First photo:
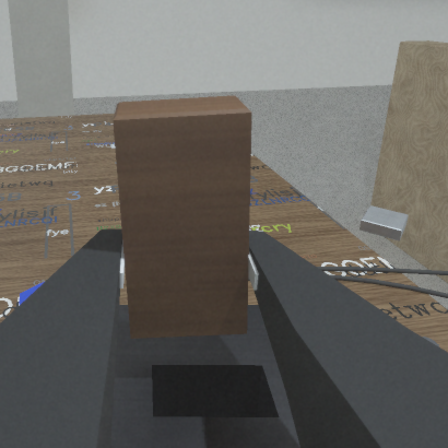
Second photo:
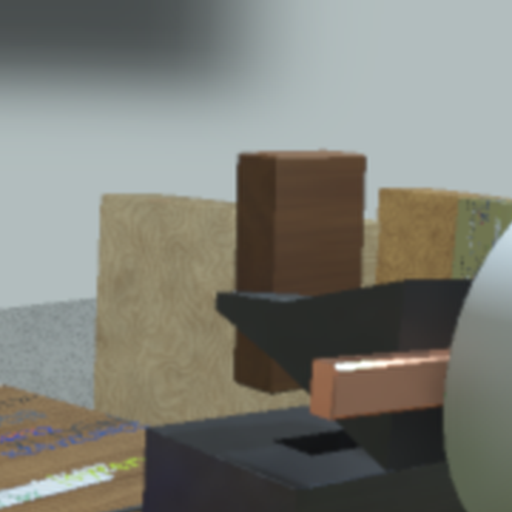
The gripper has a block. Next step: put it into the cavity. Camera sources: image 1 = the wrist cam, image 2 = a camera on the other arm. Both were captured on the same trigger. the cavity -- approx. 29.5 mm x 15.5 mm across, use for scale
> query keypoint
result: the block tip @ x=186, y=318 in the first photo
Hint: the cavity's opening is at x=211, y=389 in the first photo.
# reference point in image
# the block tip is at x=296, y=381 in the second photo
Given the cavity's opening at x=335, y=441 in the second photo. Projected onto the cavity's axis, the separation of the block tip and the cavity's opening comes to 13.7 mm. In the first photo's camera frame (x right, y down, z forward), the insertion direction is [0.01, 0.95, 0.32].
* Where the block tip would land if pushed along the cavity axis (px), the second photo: x=292, y=434
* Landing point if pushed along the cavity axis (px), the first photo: x=184, y=359
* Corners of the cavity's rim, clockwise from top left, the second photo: x=270, y=440, x=356, y=427, x=398, y=441, x=311, y=456
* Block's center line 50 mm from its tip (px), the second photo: x=302, y=181
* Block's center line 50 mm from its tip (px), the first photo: x=180, y=135
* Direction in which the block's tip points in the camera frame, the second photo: [-0.02, 0.93, 0.37]
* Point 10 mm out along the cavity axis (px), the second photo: x=338, y=402
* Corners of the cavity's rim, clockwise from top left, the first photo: x=151, y=364, x=262, y=365, x=279, y=417, x=153, y=416
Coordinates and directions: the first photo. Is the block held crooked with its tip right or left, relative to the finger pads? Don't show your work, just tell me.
Right
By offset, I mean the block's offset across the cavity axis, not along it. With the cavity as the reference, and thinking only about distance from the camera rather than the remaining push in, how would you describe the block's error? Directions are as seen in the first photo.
Further from the camera than the target
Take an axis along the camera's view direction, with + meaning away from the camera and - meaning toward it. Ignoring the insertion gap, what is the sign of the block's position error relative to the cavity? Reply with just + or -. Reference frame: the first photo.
+
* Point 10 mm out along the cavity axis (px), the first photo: x=213, y=357
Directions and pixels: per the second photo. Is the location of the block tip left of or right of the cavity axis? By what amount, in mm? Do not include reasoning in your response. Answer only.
Left, 10.7 mm
